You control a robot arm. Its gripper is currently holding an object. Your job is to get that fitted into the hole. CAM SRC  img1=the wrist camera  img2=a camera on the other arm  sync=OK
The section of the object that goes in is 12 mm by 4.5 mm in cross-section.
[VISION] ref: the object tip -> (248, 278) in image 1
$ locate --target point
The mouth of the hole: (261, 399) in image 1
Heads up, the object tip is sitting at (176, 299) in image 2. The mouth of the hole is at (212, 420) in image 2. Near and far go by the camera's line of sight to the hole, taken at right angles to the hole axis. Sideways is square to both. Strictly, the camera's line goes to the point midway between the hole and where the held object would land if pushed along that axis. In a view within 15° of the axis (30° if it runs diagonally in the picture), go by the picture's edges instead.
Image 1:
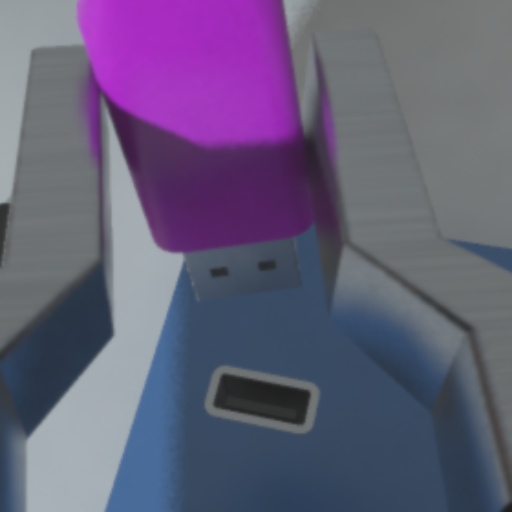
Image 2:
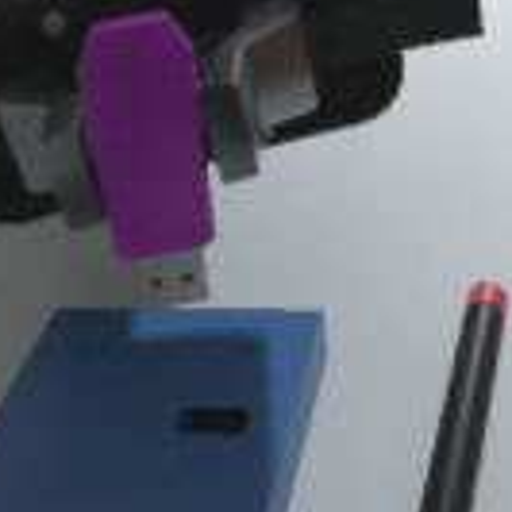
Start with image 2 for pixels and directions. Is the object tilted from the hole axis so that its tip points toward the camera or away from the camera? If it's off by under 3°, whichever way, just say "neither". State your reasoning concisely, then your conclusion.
Tip at (176, 299)
50 mm back along its center line: (131, 35)
If it were straight, that would be at (120, 35)
The difference has a component of 1.5 px toward the camera
At about 1.85 px/mm, that's 1.5 / 1.85 = 0.8 mm
Its tail end leans asin(0.8 / 50) = 1° that way, so its tip points away from the camera
Final answer: neither

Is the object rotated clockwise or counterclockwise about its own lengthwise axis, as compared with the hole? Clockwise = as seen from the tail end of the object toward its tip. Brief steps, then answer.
Across its tip, its midline runs from (143, 305) to (209, 293)
Matched to the hole, that would run from (145, 298) to (208, 300)
So it's rolled about 19° counterclockwise
Final answer: counterclockwise

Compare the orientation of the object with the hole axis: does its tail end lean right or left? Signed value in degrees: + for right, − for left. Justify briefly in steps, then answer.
Tip at (176, 299)
50 mm back along its center line: (131, 35)
If it were straight, that would be at (120, 35)
The difference has a component of 10.3 px right
At about 6.86 px/mm, that's 10.3 / 6.86 = 1.5 mm
Its tail end leans asin(1.5 / 50) = 2° that way, so its tip points left
Final answer: 2
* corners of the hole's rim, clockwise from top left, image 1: (221, 372), (311, 390), (304, 426), (212, 407)
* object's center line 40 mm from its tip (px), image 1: (189, 44)
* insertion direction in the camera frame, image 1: [0.13, 0.66, 0.74]
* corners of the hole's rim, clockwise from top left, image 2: (187, 410), (245, 413), (239, 430), (180, 428)
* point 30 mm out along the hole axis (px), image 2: (184, 301)
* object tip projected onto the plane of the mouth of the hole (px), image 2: (207, 422)
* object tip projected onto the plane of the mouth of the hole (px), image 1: (270, 396)
